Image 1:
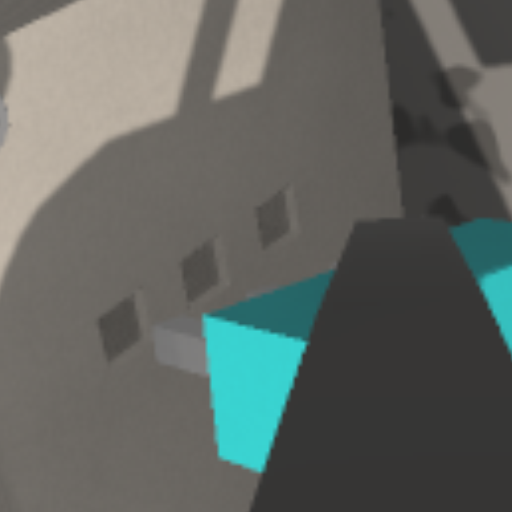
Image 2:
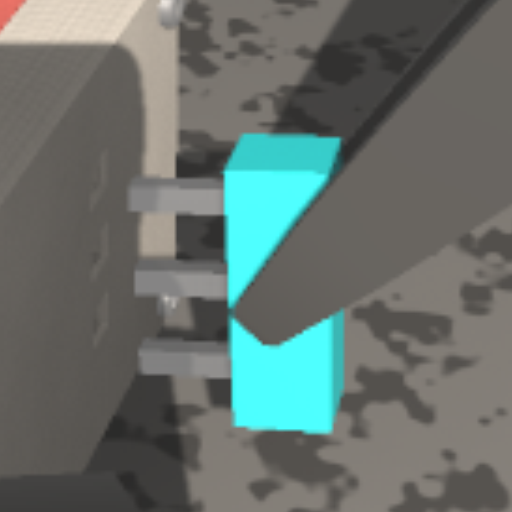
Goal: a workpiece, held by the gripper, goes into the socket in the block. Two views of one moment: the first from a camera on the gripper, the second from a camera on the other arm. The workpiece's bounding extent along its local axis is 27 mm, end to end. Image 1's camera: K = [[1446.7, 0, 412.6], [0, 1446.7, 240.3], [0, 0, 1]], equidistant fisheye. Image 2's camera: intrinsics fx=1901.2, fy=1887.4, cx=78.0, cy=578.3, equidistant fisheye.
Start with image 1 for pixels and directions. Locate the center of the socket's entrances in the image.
(205, 273)
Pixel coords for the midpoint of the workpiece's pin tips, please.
(261, 305)
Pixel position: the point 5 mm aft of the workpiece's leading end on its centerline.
(295, 313)
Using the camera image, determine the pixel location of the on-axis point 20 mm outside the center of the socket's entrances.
(365, 318)
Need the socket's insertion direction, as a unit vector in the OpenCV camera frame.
[-0.83, -0.20, 0.53]
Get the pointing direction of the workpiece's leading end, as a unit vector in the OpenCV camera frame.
[-0.74, -0.13, 0.66]
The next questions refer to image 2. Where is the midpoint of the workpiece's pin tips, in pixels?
(137, 276)
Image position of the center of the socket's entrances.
(100, 251)
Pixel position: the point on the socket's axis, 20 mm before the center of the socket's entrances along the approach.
(242, 281)
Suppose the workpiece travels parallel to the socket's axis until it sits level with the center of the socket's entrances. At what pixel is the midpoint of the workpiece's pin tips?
(93, 267)
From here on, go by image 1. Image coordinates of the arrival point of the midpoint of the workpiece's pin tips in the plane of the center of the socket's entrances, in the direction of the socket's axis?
(214, 291)
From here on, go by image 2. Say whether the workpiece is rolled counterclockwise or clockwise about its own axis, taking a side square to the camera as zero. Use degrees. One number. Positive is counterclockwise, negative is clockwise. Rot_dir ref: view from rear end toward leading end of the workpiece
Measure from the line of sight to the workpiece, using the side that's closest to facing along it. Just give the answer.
25
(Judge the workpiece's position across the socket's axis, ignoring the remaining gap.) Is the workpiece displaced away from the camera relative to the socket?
No
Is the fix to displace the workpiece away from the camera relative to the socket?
Yes
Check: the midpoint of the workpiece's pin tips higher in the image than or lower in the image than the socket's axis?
lower
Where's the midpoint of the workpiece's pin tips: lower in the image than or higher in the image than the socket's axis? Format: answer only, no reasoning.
lower
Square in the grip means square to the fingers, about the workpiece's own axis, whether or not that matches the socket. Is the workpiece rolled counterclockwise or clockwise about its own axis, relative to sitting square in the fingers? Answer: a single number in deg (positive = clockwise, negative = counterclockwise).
6
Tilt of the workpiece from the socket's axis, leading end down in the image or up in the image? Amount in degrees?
10° down
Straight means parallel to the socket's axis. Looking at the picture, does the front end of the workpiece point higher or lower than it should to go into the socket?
lower
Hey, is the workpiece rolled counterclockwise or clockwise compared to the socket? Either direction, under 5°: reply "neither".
clockwise
